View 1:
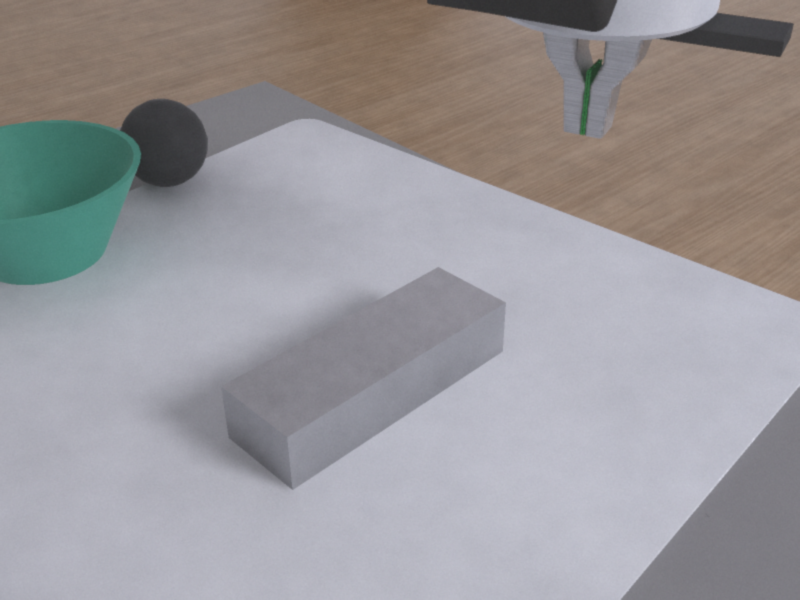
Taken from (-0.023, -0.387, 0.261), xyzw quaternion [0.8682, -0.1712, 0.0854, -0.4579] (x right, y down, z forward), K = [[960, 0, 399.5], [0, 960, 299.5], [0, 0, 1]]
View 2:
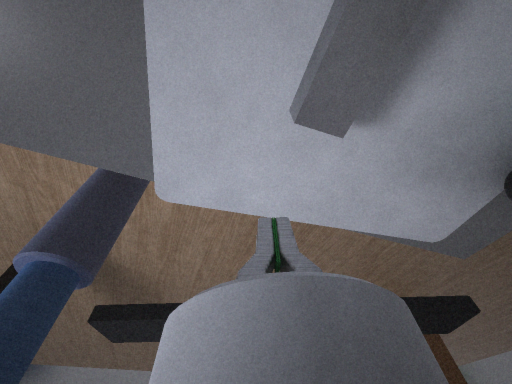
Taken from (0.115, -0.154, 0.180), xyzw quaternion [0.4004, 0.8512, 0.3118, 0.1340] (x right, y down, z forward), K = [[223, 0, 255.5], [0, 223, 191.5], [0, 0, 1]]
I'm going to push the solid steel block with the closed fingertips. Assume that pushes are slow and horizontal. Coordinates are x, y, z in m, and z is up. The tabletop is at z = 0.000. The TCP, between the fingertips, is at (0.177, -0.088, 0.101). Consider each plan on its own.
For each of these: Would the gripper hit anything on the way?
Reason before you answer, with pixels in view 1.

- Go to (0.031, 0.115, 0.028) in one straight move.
Path of the gripper's tip: (587, 128) to (155, 152)
Height above the table: 0.101 m to 0.028 m
After 0.240 m, a finger hits the ball at (174, 143).
Answer: Yes.

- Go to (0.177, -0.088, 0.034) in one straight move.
Path of the gripper's tip: (587, 128) to (572, 270)
Height above the table: 0.101 m to 0.034 m
Nothing is in the way.
Answer: No.

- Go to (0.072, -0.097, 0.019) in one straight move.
Path of the gripper's tip: (587, 128) to (352, 366)
Height above the table: 0.101 m to 0.019 m
After 0.122 m, a finger hits the solid steel block at (363, 355).
Answer: Yes.
